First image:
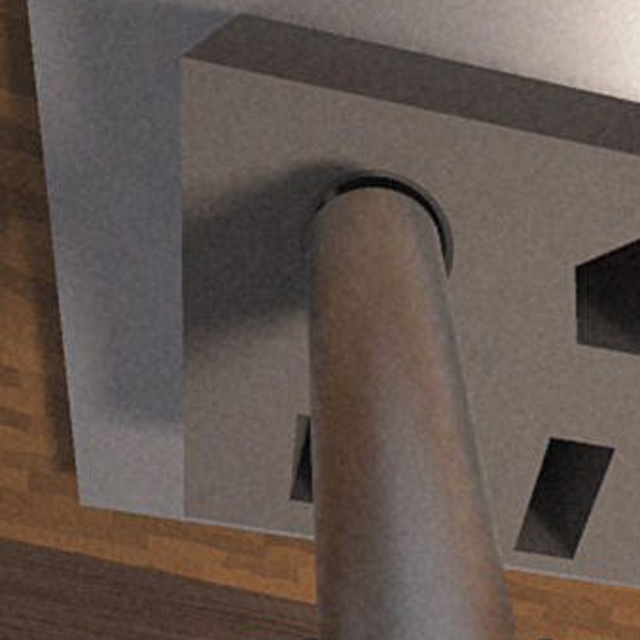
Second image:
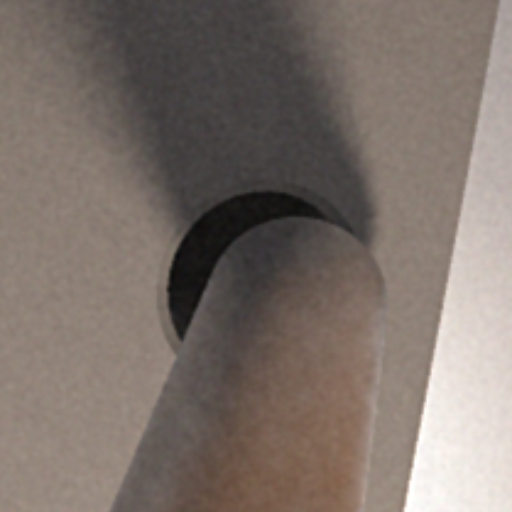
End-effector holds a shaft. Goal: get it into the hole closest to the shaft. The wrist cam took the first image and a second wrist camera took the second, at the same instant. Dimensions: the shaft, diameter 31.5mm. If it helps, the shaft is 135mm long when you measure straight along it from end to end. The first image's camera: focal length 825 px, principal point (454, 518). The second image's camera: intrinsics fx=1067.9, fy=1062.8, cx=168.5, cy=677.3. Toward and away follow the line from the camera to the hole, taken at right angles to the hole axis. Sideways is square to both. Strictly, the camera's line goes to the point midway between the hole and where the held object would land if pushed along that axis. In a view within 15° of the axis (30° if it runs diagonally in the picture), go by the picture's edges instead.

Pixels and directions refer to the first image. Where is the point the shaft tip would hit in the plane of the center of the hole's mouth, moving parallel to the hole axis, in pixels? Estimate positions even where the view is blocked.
(375, 229)

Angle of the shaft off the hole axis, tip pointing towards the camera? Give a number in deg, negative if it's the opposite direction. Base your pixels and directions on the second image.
2

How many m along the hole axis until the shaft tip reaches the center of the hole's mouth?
0.0106 m

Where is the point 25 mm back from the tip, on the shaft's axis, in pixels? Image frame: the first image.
(380, 313)

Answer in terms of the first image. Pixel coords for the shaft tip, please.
(372, 244)

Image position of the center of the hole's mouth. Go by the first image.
(376, 250)

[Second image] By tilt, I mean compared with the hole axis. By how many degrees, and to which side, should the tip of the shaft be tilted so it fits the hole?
16° to the left

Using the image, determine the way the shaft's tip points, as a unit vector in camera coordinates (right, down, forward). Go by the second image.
[0.20, -0.67, 0.72]

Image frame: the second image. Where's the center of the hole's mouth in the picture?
(261, 294)

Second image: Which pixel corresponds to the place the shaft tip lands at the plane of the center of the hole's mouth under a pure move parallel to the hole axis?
(289, 289)

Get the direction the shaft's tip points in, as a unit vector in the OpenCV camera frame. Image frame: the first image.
[-0.13, -0.79, 0.59]

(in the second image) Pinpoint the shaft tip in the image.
(297, 304)

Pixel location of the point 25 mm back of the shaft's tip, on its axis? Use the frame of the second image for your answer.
(279, 370)

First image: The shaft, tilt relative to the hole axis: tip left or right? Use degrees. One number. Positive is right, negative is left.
-11

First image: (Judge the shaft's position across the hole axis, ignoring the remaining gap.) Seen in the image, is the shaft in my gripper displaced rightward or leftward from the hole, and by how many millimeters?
Leftward, 1.3 mm

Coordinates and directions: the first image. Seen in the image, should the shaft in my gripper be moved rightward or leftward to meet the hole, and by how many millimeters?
Rightward, 1.3 mm
